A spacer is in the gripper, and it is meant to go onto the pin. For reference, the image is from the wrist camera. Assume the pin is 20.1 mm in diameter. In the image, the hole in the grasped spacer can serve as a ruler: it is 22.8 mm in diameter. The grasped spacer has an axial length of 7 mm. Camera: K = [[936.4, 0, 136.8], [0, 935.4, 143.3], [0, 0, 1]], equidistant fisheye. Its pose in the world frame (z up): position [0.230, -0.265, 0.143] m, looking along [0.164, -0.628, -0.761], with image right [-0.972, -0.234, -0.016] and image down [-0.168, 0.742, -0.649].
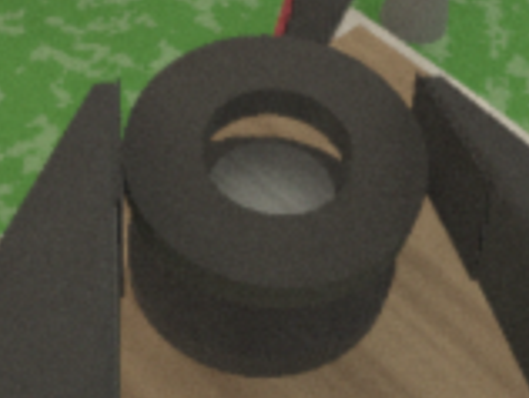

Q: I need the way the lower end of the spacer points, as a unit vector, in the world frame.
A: [0.02, -0.07, -1.00]

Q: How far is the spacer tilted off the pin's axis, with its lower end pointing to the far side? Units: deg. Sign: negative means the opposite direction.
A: +4

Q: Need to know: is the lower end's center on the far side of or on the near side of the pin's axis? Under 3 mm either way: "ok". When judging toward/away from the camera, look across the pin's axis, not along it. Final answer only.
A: ok

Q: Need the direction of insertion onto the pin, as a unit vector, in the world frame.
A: [0.00, 0.00, -1.00]

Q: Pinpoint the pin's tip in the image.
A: (271, 190)

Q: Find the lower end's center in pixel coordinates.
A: (272, 174)

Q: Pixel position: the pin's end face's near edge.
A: (262, 242)

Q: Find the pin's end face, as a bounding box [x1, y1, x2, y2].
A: [207, 142, 334, 243]

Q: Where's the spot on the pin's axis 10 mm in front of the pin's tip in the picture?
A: (277, 149)

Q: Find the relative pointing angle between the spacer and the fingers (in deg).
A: 65

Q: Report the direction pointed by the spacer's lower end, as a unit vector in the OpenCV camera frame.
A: [0.01, 0.59, 0.81]

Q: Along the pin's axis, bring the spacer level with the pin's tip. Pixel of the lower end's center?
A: (270, 190)
